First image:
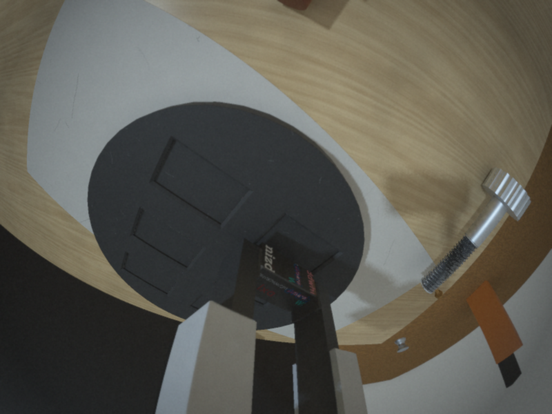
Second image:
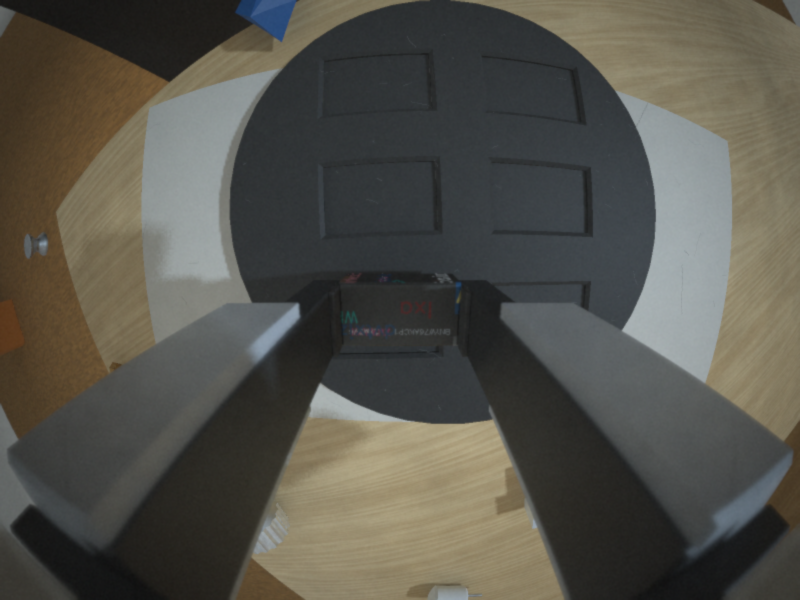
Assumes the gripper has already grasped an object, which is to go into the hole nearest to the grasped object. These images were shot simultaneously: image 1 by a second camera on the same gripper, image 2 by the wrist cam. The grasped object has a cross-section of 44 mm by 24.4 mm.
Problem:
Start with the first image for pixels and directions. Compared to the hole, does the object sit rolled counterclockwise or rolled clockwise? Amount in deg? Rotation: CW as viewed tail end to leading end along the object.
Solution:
Clockwise, 2.0°
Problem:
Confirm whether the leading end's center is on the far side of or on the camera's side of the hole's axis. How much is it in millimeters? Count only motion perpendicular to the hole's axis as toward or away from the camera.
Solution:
Far side, 4.2 mm
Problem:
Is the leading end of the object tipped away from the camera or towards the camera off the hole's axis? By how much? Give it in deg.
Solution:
Away, 2.5°
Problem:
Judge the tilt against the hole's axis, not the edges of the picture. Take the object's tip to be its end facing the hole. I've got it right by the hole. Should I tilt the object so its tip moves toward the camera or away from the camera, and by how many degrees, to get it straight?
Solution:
Tip toward the camera, 2.5°
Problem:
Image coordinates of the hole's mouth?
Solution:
(298, 250)
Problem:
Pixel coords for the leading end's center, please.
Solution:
(276, 268)
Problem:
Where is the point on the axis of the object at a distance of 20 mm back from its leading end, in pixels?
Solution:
(277, 292)
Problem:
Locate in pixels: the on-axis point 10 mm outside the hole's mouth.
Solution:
(299, 261)
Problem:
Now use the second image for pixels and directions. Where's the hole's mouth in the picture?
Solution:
(384, 323)
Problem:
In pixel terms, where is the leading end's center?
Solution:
(399, 301)
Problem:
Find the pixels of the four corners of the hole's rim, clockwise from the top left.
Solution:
(328, 291), (439, 288), (439, 353), (334, 355)
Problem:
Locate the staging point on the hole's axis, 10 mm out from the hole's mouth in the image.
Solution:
(383, 329)
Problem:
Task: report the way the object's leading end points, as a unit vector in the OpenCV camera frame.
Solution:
[0.00, -0.25, 0.97]
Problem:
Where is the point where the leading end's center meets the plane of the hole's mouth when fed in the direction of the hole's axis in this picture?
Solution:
(400, 295)
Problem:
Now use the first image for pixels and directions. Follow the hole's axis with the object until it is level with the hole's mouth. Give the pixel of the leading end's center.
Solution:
(277, 255)
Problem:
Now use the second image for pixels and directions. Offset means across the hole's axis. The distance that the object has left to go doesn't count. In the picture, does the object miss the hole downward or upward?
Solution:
It misses upward in the picture.
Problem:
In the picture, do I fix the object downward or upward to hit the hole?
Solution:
Fix it downward in the picture.
